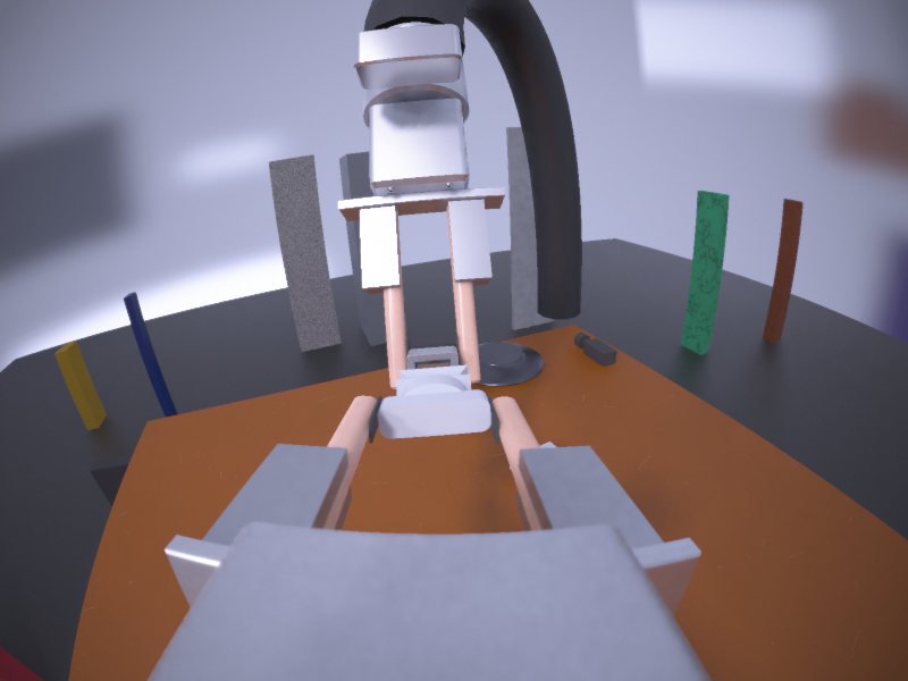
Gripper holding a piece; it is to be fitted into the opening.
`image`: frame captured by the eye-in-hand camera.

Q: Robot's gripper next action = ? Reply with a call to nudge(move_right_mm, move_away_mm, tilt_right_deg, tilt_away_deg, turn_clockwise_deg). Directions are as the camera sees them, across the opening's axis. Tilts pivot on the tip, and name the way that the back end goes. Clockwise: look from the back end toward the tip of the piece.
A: nudge(-0.6, 1.1, 0, 0, 0)
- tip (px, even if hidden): [435, 378]
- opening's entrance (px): [434, 378]
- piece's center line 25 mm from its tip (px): [434, 393]
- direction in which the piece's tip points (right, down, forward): [-0.04, -0.19, 0.98]
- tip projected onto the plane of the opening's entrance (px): [435, 376]
